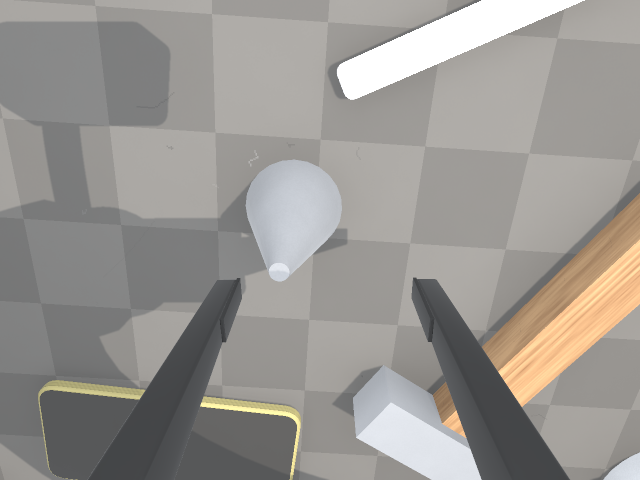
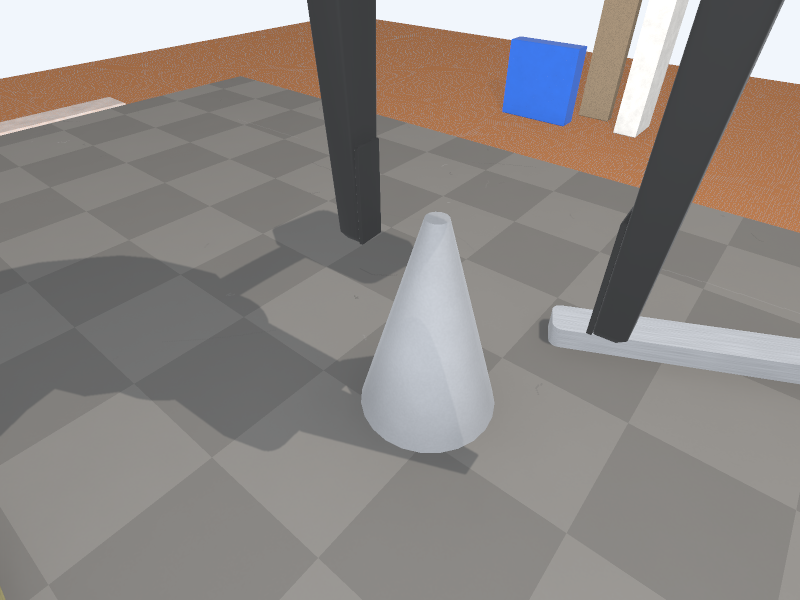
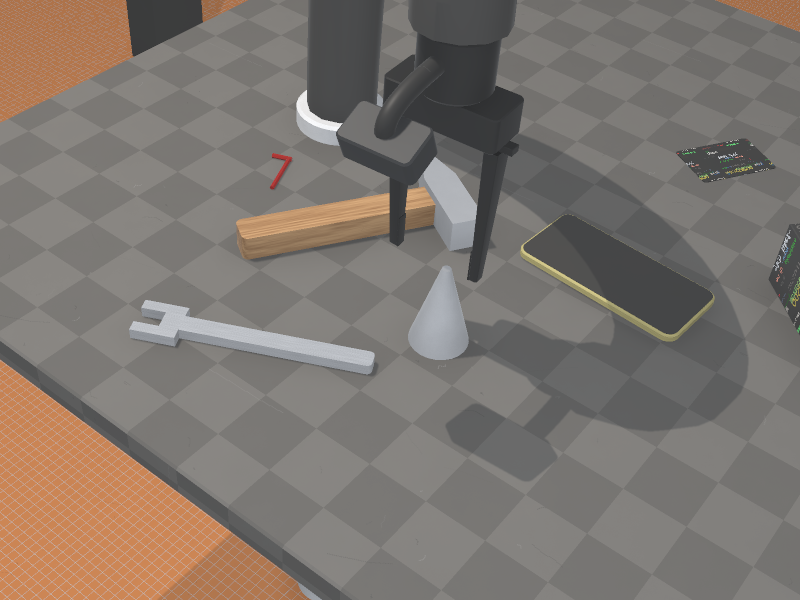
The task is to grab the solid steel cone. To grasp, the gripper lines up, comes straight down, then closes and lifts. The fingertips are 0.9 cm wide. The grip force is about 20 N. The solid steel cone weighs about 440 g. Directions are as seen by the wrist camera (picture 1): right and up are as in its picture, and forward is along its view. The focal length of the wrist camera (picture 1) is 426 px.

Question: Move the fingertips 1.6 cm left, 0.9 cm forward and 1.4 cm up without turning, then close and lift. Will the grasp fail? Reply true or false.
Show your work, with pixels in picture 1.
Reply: Open fingertips: (204, 249) and (366, 248)
Their height above the table: 5.5 cm
Way in: clear.
The fingers overlap it by 2.0 cm from their tips.
Width at the pads: 1.8 cm
Once gripped, the pads press on it about 15° from head-on.
Weight: about 440 g
Center of mass: (290, 221), 0.0 cm horizontally from the middle of where it's gripped
The pads can hold that.
Answer: false
